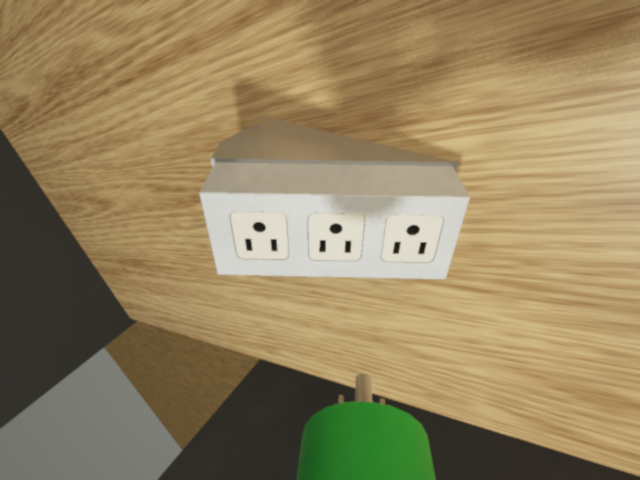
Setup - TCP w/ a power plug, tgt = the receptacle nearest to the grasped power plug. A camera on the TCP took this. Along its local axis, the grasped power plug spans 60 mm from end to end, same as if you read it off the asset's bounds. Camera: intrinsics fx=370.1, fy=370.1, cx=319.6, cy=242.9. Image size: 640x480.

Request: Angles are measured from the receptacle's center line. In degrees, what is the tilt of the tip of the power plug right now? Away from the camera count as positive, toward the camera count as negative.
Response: +11°

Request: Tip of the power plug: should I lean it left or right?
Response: Left.

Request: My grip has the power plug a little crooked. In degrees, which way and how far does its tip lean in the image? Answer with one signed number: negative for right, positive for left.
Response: -3°

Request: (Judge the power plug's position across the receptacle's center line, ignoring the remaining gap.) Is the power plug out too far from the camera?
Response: No

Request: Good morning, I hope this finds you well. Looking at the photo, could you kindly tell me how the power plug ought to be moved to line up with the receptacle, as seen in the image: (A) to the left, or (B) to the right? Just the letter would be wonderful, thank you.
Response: A
